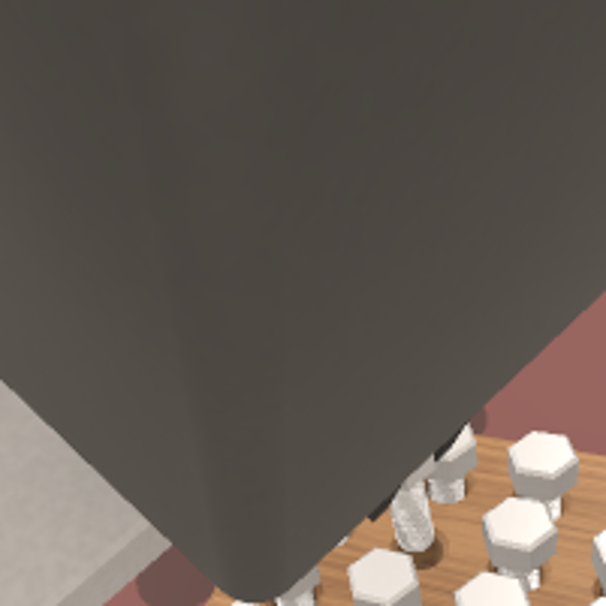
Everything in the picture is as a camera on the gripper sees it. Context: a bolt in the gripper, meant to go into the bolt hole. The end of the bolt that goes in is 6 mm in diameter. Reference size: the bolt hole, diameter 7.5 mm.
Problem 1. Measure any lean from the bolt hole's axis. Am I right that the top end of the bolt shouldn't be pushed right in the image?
No

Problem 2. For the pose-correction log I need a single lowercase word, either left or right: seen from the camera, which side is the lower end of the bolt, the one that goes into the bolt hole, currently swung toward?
right

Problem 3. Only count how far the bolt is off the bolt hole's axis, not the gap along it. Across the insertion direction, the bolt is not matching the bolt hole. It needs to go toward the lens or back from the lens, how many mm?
Toward the lens, 1.7 mm.

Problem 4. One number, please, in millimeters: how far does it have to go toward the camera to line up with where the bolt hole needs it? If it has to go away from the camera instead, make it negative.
+1.7 mm
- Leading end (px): [415, 538]
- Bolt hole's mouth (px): [419, 547]
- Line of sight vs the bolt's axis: 37 degrees
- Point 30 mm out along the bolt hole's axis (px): [404, 406]
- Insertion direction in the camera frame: [0.16, 0.68, 0.71]
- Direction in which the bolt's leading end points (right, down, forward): [0.22, 0.63, 0.74]
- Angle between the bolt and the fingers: 18 degrees

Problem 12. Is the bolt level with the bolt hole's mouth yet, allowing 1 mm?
Yes
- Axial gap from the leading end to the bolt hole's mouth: 0.4 mm
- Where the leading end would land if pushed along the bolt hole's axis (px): [415, 539]
